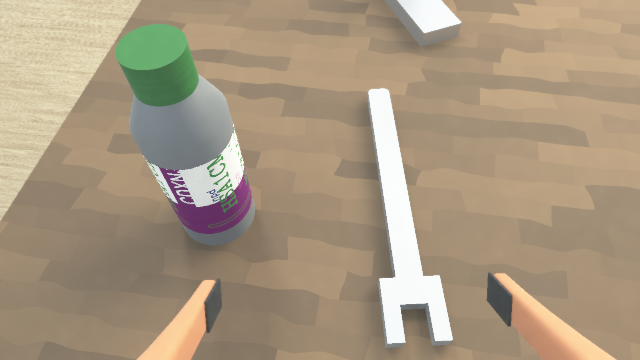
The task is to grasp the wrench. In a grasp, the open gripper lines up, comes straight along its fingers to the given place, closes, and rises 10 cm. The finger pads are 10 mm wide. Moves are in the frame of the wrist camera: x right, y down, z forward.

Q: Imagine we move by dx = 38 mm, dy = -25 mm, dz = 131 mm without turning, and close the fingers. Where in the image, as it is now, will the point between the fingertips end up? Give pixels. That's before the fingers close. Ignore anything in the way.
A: [399, 196]

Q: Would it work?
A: No.

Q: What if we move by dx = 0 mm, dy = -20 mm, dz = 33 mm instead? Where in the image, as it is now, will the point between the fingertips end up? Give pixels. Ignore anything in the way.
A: [347, 216]

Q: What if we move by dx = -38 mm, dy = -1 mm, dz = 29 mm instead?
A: [249, 268]
